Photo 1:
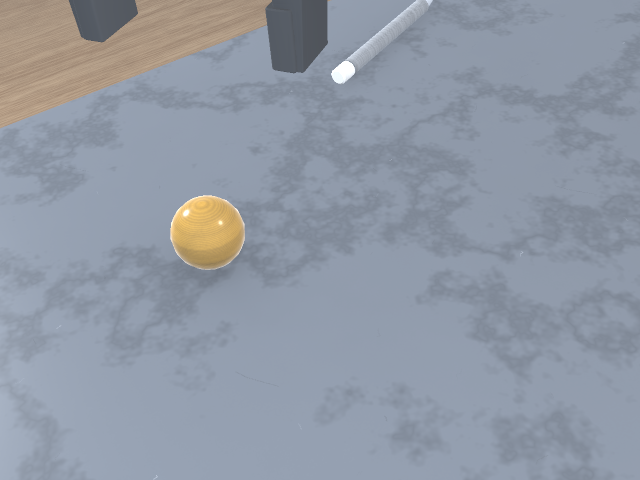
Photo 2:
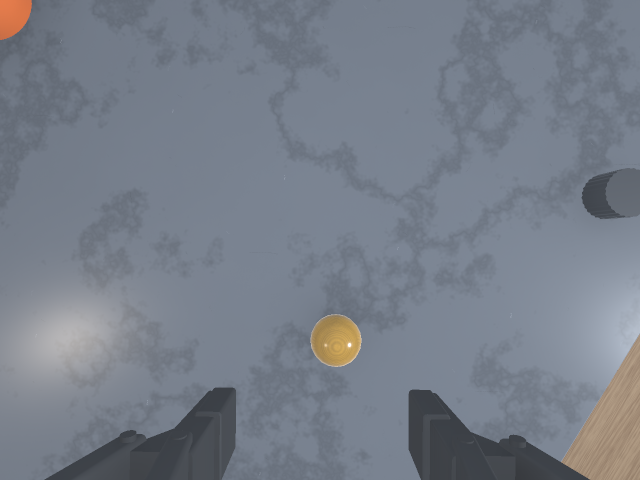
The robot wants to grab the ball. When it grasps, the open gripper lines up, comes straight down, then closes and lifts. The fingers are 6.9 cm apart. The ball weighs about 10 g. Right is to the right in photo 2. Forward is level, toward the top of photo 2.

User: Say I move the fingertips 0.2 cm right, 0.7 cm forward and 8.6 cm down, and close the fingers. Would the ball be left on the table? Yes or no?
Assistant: No

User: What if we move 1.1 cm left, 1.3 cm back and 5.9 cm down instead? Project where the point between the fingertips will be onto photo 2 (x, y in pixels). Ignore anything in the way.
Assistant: (302, 393)

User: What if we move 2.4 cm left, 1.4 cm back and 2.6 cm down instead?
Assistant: (272, 422)

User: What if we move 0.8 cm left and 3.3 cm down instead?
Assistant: (305, 387)

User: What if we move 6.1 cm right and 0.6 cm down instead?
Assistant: (469, 412)
